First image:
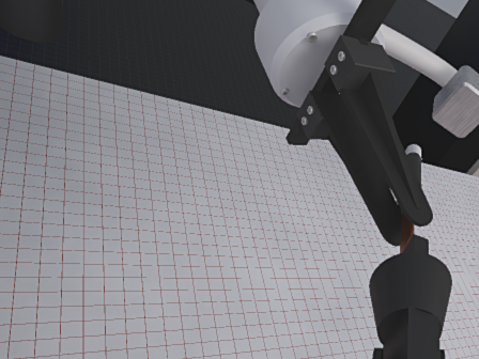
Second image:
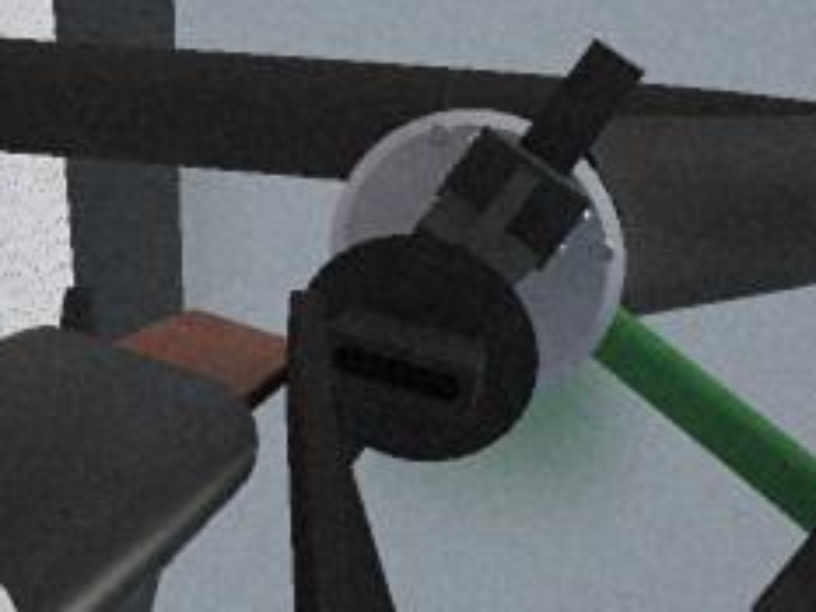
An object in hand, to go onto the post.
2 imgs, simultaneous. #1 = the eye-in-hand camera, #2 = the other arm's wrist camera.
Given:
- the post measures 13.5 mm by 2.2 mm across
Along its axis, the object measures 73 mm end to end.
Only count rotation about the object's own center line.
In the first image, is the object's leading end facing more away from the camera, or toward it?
away

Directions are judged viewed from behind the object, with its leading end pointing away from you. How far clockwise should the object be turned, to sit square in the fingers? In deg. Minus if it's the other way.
-23.4
